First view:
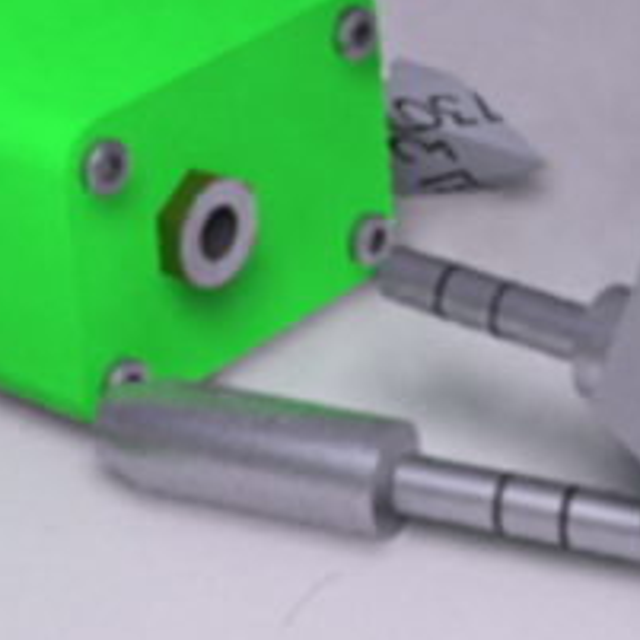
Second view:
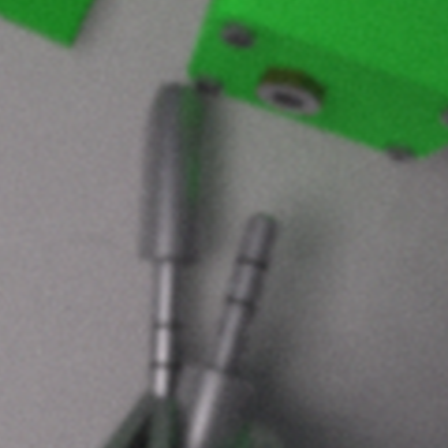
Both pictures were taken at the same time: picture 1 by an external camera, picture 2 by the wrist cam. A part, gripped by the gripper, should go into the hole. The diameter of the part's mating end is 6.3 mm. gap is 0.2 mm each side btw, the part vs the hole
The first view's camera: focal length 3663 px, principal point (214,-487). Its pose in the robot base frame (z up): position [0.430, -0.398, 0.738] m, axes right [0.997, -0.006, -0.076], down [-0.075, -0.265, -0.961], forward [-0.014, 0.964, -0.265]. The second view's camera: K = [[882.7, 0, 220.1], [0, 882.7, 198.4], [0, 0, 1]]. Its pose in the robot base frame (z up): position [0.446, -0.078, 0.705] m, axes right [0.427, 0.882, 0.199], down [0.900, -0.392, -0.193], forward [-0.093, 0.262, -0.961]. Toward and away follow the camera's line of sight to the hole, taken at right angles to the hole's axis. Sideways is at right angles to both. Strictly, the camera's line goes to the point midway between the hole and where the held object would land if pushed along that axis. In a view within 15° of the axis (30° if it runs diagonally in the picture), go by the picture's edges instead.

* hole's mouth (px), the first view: (218,232)
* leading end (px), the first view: (389,271)
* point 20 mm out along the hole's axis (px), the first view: (351,278)
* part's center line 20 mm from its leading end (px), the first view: (532,318)
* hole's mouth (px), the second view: (288,100)
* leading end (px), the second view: (265,217)
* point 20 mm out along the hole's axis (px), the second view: (259,195)
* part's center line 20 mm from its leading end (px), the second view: (235,320)
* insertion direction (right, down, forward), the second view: [0.28, -0.93, 0.25]
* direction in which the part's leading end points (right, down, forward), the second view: [0.28, -0.92, 0.25]
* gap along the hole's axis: 23.8 mm
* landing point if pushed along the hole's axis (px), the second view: (299,101)
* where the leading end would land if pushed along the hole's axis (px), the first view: (230,216)

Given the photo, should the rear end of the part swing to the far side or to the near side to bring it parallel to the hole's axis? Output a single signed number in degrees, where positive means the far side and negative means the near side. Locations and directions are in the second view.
0

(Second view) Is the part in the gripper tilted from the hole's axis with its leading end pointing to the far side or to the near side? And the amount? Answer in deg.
0°
